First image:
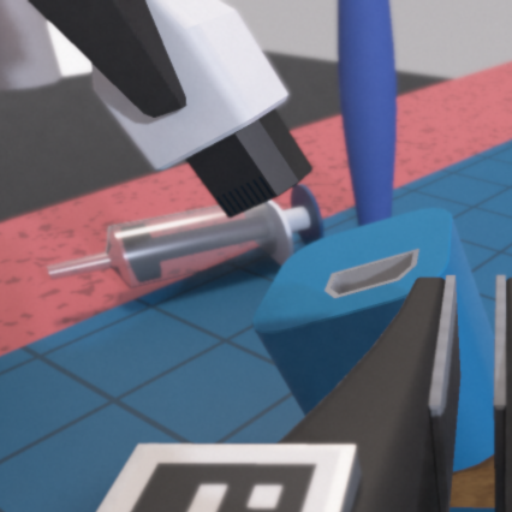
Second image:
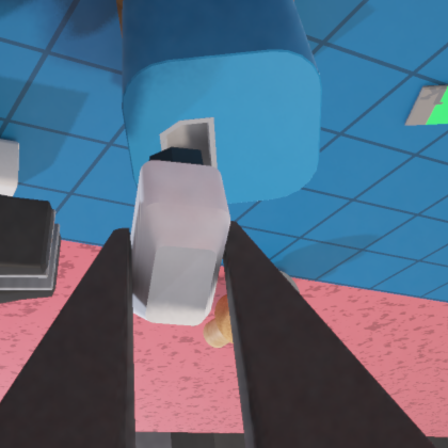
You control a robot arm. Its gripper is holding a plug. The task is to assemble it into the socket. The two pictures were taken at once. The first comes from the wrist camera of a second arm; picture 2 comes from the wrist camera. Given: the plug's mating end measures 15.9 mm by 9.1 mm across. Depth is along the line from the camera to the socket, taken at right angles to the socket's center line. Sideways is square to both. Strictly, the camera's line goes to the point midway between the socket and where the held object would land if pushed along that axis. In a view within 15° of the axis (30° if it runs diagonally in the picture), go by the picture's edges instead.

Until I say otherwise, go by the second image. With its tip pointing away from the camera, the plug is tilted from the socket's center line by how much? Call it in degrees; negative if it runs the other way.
9
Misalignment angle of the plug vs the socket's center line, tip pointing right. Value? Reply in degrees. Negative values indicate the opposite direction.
-1
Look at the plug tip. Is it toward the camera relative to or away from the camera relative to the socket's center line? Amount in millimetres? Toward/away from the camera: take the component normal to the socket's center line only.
9.6 mm toward
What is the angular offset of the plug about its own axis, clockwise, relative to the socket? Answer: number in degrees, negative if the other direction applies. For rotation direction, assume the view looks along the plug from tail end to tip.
14
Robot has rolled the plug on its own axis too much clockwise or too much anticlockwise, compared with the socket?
clockwise
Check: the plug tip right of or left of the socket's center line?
left
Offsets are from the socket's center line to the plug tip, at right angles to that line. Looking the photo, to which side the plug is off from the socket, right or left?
Left
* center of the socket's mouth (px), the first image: [371, 274]
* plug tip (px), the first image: [266, 196]
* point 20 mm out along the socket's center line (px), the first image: [327, 176]
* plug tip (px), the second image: [169, 183]
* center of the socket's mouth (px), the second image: [189, 154]
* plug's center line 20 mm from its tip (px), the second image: [175, 244]
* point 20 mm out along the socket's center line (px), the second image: [195, 217]
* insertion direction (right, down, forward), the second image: [-0.06, -0.67, 0.74]
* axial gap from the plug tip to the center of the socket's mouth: 20.8 mm
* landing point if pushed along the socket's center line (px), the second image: [165, 119]
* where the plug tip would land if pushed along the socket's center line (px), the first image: [318, 299]
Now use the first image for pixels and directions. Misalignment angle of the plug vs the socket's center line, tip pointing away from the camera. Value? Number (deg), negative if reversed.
-5
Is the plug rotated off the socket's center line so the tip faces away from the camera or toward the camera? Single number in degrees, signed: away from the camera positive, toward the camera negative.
-5
